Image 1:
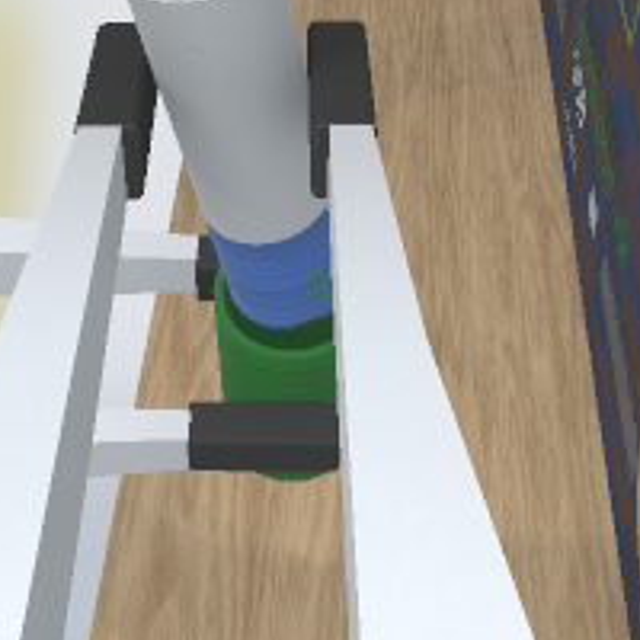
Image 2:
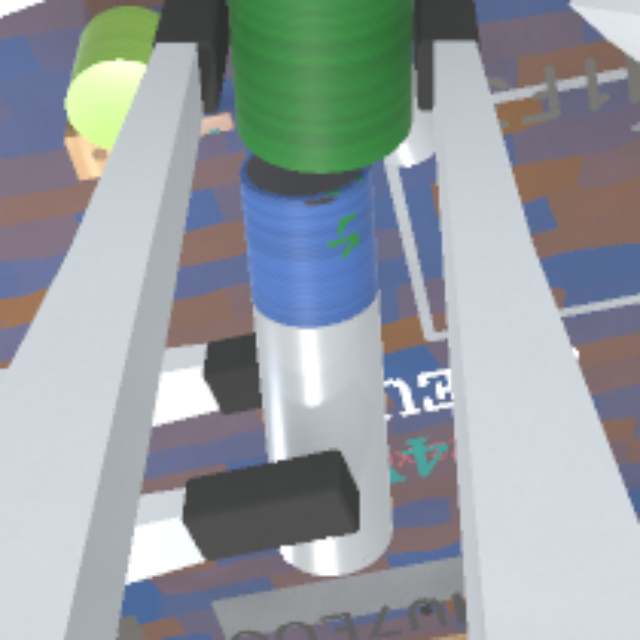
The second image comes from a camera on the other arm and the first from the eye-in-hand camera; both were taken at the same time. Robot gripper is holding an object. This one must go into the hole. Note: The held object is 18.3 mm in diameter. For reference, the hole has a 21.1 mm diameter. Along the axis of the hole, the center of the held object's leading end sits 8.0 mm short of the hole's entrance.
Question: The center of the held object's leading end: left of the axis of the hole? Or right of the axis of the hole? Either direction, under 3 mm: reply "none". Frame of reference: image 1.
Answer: none

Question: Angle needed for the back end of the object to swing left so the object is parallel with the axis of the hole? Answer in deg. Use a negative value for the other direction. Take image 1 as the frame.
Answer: -10

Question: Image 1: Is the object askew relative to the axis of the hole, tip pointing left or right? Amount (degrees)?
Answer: right, 10°

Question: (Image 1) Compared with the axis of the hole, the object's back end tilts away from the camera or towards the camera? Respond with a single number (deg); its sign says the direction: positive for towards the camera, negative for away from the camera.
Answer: -3

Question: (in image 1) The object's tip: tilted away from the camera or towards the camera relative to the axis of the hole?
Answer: towards

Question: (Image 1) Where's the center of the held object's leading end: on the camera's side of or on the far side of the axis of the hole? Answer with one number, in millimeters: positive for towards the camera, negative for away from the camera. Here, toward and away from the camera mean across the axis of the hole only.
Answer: 2.9
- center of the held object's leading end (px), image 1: x=291, y=277
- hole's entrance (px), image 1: x=291, y=289
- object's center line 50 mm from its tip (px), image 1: x=220, y=37
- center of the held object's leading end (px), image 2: x=305, y=164
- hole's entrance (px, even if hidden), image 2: x=324, y=117
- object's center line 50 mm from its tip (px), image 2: x=328, y=454
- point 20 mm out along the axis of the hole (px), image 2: x=328, y=230
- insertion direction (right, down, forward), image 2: [-0.01, -0.86, -0.50]
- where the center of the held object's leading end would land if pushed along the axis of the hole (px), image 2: x=303, y=117
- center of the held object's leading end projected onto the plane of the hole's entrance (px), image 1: x=291, y=306
